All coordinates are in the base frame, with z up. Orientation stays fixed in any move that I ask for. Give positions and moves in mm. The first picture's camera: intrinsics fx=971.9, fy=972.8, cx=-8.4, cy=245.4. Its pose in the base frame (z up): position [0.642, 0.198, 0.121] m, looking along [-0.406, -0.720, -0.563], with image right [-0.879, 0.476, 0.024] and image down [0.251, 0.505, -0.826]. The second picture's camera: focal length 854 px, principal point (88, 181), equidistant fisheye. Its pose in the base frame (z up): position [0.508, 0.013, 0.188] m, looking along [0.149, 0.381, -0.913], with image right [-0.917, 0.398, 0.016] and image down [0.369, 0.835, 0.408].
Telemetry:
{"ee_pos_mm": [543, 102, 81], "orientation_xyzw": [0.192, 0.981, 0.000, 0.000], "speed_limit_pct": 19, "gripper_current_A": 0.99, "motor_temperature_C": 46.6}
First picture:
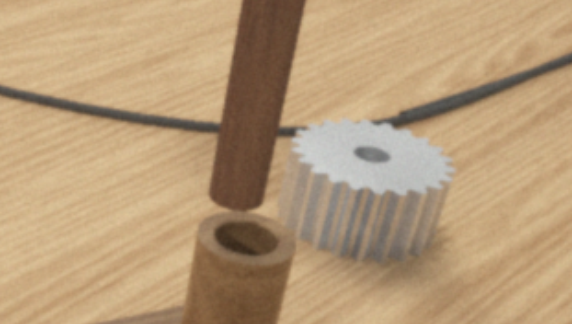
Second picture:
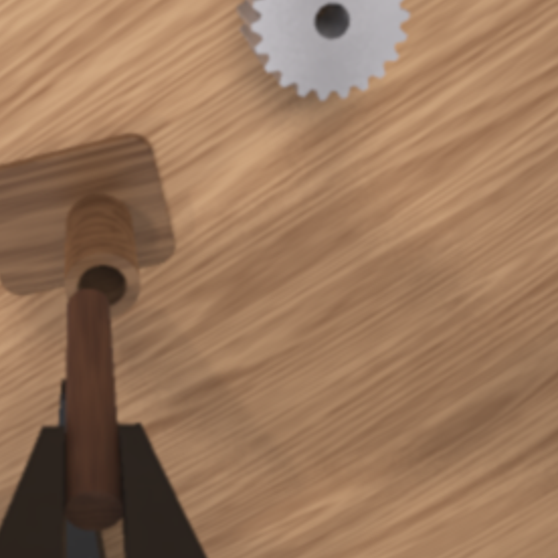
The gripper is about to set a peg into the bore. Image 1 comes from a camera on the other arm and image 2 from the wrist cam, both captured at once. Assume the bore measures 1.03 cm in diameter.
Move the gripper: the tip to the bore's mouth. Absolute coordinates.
[540, 103, 73]

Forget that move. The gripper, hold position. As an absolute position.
[543, 102, 81]
